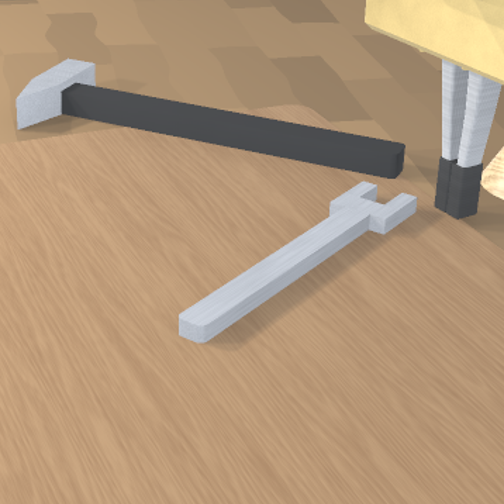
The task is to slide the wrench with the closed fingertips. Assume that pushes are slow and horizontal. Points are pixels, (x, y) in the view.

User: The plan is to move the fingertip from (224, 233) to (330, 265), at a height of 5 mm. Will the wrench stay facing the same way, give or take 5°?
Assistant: No
